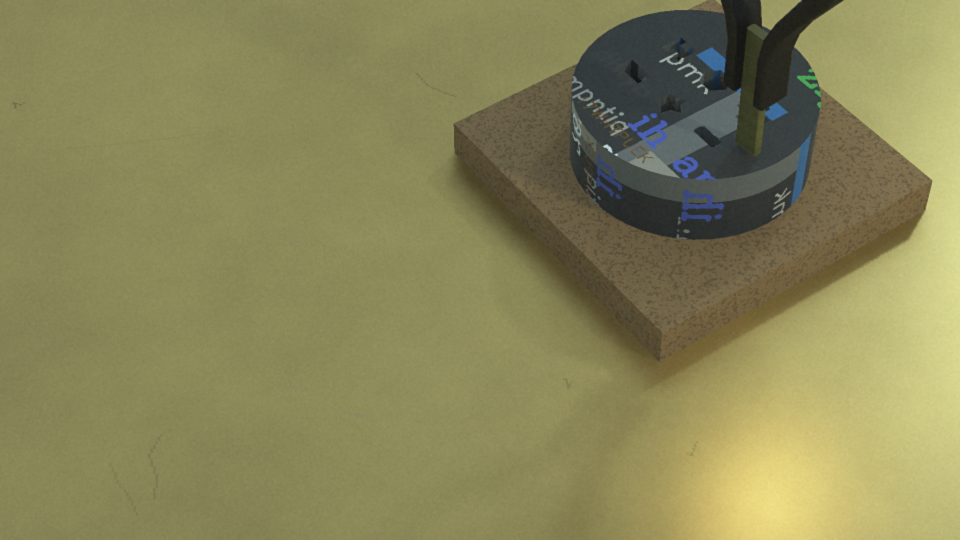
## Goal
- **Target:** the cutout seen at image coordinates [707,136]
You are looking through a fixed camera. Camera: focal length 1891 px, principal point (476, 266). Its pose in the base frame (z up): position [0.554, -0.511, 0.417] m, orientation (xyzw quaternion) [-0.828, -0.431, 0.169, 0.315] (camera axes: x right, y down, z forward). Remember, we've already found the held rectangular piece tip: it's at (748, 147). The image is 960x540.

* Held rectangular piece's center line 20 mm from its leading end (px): (753, 94)
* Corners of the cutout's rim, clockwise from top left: (692, 130), (702, 124), (722, 142), (712, 147)
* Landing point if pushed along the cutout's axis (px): (747, 150)
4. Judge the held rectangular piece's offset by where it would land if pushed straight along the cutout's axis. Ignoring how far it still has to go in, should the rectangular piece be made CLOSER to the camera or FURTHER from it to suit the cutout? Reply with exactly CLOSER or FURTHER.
FURTHER
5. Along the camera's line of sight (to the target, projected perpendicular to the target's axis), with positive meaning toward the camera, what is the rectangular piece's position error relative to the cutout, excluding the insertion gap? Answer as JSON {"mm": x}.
{"mm": 4}
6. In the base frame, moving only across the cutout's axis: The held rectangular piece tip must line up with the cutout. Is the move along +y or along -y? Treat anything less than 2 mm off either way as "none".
-y
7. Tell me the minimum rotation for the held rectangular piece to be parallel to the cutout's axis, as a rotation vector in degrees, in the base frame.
[-1, 1, 0]
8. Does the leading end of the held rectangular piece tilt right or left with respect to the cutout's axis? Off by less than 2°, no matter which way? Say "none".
none
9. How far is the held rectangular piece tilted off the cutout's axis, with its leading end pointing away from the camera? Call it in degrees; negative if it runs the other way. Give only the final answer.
-0.4
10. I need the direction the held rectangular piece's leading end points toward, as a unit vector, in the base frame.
[0.02, 0.01, -1.00]
